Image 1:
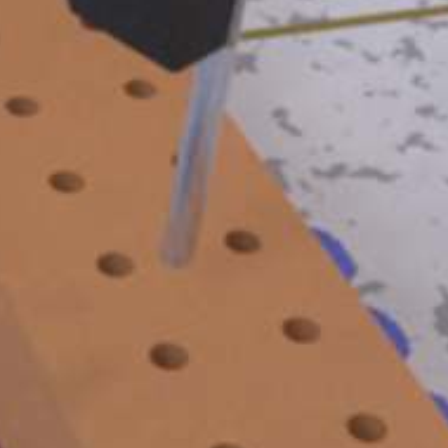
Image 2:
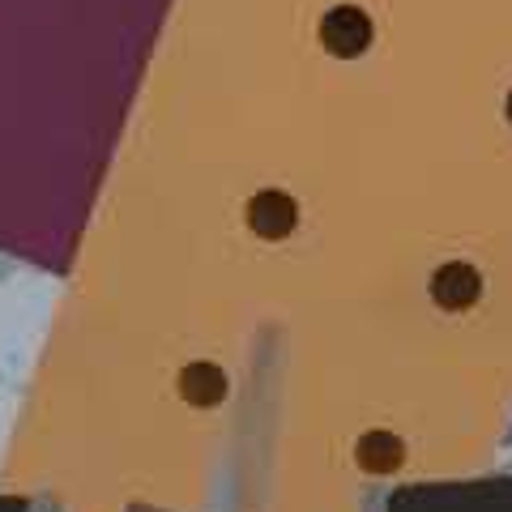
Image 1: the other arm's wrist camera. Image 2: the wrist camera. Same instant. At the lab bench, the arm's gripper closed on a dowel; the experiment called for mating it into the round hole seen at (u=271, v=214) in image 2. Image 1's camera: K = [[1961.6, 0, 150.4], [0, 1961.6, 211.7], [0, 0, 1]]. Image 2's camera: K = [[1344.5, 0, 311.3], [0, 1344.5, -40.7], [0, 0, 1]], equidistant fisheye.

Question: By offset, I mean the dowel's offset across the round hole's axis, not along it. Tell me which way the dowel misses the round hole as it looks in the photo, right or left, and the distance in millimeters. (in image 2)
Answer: Right, 2.9 millimeters
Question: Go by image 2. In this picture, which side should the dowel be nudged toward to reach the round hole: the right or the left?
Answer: It should be nudged toward the left.
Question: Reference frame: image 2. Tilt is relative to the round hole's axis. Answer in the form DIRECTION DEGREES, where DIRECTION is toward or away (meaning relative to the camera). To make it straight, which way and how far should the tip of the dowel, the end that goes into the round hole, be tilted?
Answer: away 2
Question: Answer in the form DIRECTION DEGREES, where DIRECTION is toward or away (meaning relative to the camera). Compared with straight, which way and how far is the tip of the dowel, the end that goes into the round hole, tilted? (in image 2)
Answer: toward 2
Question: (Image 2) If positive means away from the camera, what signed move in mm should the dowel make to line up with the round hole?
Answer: -8.7 mm
